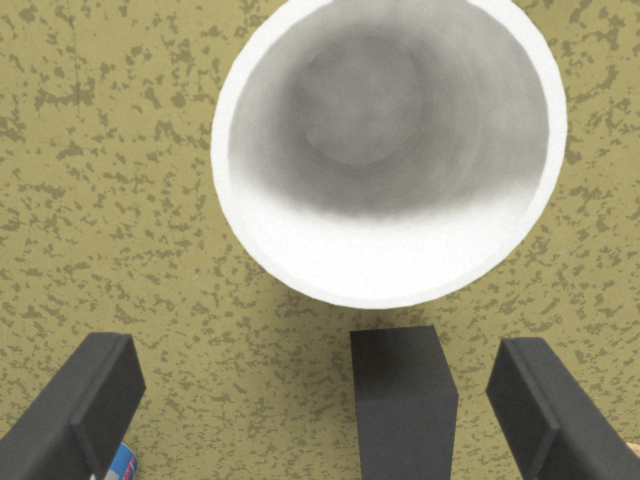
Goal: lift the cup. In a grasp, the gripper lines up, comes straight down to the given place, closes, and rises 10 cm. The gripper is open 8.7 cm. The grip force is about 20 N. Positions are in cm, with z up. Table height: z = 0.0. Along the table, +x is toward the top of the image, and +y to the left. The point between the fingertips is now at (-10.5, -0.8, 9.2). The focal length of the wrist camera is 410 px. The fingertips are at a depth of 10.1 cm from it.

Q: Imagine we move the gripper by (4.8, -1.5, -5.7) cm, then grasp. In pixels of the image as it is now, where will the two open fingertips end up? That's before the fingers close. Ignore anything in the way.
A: (224, 110) and (503, 114)

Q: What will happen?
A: It's held firmly, and lifts cleanly.

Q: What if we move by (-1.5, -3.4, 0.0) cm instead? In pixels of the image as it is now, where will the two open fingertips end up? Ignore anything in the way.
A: (279, 403) and (606, 407)

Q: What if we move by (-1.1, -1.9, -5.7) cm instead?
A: (252, 269) and (480, 272)

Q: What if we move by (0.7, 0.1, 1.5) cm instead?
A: (102, 390) and (522, 395)

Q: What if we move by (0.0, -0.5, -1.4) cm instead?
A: (176, 322) and (490, 326)

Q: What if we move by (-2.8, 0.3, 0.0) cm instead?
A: (150, 433) and (461, 436)

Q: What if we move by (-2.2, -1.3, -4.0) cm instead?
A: (233, 322) and (476, 325)
